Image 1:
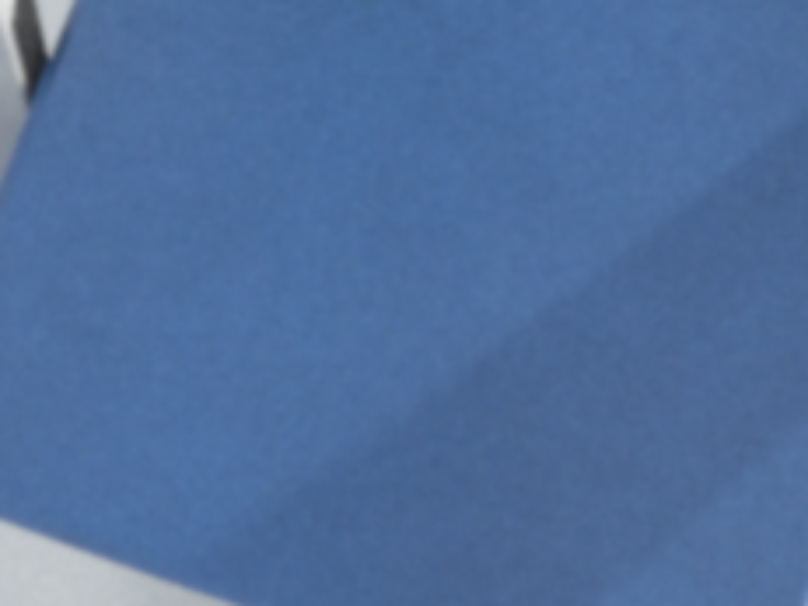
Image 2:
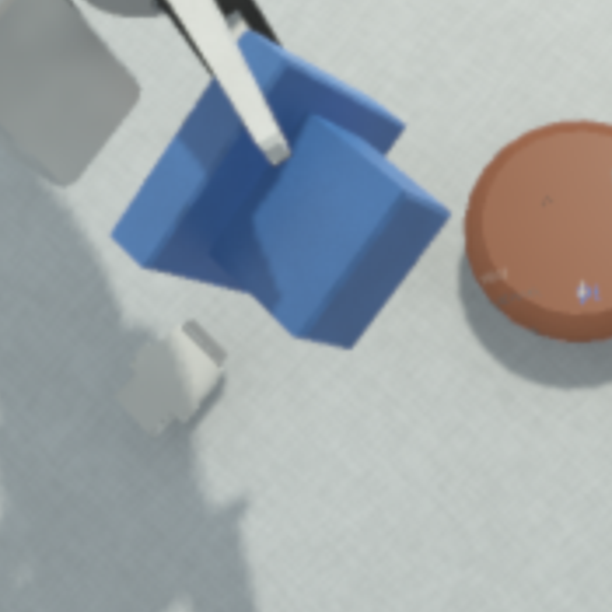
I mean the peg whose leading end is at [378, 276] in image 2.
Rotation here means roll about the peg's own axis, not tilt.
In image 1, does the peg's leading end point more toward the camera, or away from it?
away

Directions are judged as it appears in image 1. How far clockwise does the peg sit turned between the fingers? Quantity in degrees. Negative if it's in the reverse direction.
19.0
